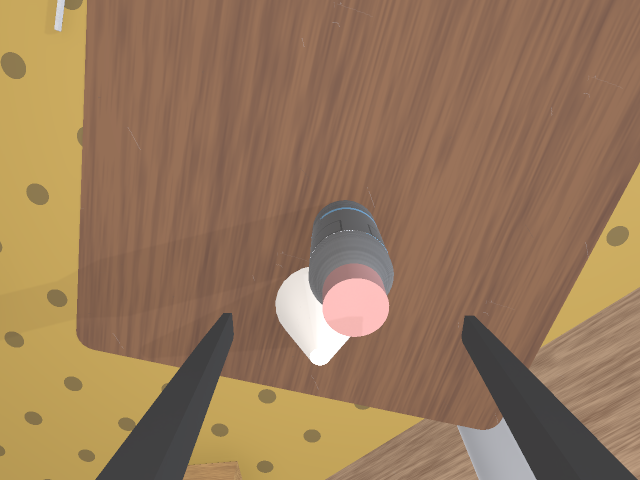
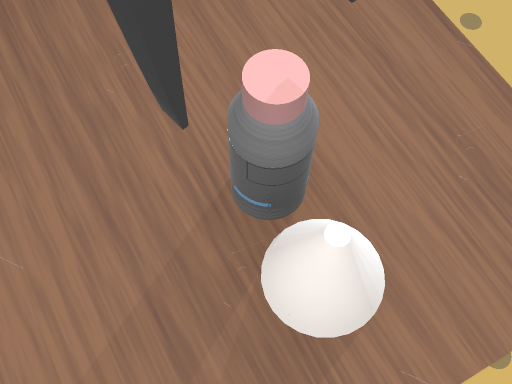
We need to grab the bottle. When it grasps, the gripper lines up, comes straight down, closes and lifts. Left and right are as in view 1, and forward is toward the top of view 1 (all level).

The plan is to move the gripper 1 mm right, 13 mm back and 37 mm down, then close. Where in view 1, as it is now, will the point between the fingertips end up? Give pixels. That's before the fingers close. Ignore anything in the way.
[345, 305]

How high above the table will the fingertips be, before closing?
78 mm

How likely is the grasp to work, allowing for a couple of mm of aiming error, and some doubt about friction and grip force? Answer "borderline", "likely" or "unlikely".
borderline

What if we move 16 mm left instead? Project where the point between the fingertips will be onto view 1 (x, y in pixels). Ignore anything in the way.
[304, 324]

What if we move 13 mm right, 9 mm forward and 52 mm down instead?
[367, 251]

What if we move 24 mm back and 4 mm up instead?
[346, 382]

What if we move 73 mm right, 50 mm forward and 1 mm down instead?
[570, 196]
